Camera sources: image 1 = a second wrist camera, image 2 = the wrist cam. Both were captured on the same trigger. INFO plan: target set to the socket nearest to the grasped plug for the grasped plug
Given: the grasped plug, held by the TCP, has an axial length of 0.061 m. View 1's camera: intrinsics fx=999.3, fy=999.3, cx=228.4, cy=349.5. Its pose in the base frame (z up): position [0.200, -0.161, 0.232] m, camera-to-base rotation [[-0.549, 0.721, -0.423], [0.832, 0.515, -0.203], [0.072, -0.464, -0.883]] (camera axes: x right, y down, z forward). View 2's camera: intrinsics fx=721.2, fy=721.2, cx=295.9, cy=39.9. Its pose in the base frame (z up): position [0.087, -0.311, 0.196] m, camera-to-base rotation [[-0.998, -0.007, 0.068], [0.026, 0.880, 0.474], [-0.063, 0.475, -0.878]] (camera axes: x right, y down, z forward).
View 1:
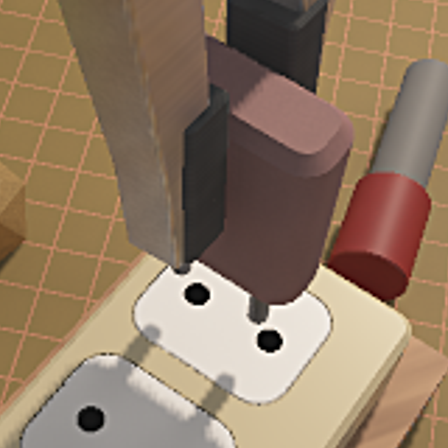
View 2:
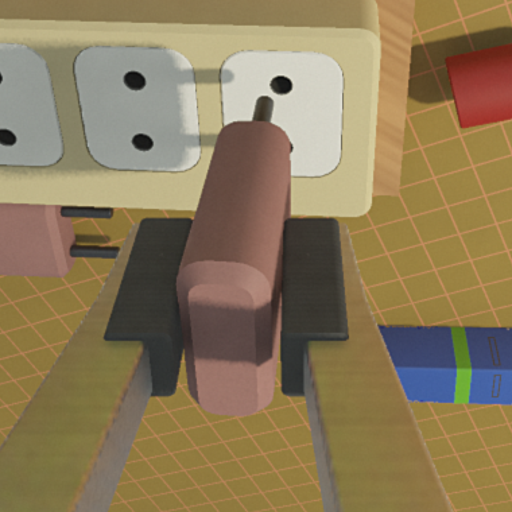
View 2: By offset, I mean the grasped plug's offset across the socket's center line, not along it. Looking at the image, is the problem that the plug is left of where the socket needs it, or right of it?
It's left of it.

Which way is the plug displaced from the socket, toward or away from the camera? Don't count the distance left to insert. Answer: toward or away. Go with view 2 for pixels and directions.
toward

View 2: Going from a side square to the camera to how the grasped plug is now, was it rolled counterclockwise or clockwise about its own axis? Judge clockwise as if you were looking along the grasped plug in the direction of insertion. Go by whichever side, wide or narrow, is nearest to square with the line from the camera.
counterclockwise
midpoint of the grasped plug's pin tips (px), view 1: [219, 291]
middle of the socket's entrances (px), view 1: [233, 317]
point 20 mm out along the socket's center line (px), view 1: [240, 267]
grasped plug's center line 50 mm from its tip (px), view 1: [236, 133]
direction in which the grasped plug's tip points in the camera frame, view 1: [-0.07, 0.45, 0.89]
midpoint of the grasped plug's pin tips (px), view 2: [266, 135]
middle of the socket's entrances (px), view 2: [281, 117]
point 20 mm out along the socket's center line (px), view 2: [274, 166]
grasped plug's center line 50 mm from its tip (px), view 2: [234, 302]
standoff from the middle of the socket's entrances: 11.7 mm
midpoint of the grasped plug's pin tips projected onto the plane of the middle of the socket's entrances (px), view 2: [270, 108]
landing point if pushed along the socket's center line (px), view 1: [215, 319]
